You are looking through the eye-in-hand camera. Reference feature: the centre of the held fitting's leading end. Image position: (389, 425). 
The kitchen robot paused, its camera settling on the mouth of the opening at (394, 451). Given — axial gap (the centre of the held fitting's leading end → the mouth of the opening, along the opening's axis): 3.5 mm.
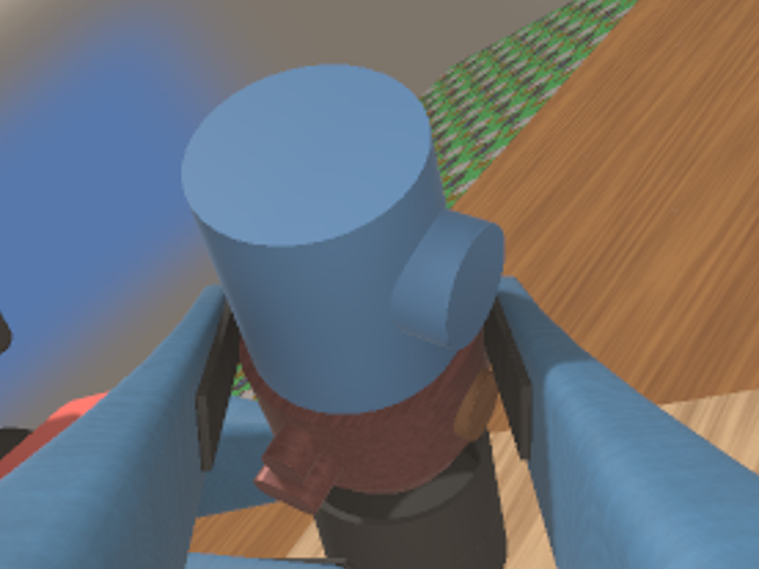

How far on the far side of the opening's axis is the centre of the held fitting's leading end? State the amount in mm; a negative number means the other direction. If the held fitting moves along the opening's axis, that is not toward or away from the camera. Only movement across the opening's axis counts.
2
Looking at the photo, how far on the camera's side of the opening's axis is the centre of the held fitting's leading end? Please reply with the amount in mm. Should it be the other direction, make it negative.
-2
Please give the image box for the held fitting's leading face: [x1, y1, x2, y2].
[316, 362, 464, 493]
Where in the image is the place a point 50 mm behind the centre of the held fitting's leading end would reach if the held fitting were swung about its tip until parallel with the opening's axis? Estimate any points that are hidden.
(325, 150)
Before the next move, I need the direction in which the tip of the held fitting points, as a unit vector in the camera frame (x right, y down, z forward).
[0.17, 0.63, 0.76]
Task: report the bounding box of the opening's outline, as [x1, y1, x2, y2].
[308, 392, 482, 519]
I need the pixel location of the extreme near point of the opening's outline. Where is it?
(409, 515)
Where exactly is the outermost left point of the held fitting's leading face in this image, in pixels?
(316, 444)
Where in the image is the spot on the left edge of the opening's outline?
(308, 471)
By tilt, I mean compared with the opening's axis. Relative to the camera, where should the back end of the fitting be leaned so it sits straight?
Away from the camera
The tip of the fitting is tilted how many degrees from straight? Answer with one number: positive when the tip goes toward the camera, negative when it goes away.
-16°
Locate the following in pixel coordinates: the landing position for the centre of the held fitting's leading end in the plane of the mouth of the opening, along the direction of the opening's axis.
(393, 441)
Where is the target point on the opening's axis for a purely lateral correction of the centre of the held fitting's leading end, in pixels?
(391, 435)
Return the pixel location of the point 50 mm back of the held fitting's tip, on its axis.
(326, 218)
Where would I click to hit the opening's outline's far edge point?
(381, 395)
